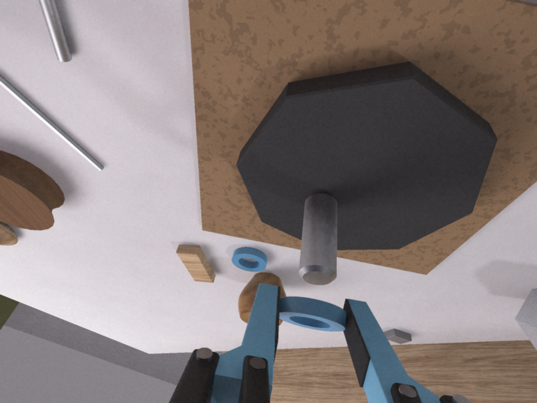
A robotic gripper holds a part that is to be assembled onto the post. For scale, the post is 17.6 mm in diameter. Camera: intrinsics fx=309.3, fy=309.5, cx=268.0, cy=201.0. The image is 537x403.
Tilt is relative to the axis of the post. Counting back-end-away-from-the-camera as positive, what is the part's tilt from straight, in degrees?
9 degrees
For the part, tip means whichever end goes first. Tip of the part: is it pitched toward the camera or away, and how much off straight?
Toward, 9°
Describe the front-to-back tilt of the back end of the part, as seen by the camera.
Leaning away from the camera
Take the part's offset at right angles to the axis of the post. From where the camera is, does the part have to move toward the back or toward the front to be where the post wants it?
front
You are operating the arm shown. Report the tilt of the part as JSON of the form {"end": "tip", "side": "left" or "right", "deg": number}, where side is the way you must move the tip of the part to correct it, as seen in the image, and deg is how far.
{"end": "tip", "side": "left", "deg": 5}
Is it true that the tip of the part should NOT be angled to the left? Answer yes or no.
no
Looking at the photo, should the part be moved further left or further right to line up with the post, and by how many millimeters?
Further right, 1.7 mm
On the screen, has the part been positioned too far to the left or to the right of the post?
It has been positioned too far to the left.
